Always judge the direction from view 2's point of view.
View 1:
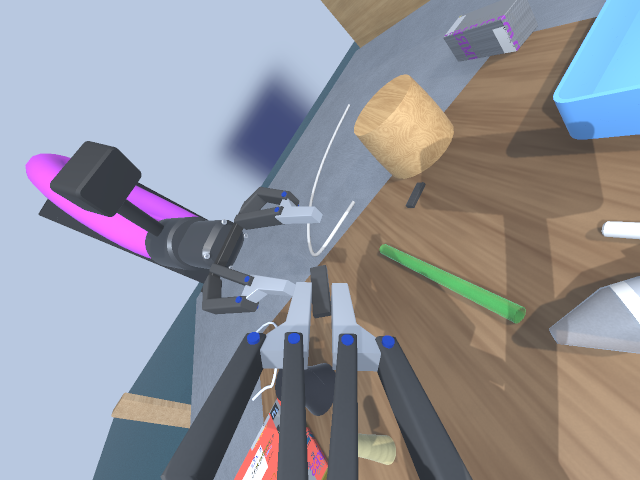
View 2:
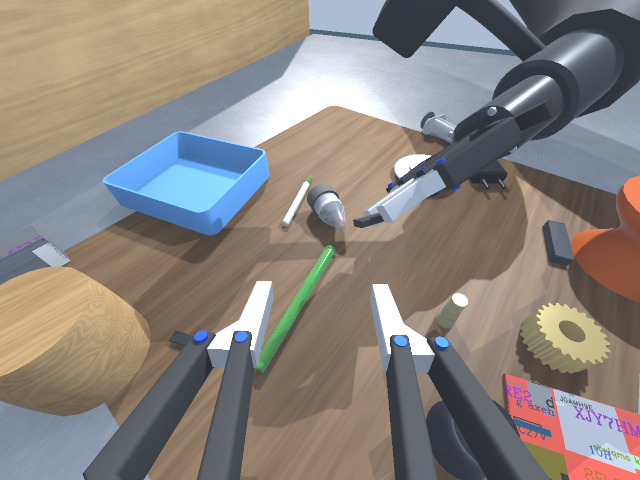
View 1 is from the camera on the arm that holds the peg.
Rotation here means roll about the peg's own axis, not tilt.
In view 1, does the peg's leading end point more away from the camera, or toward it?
Away
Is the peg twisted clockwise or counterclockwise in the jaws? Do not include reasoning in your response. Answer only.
Clockwise
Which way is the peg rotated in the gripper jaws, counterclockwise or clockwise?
Clockwise
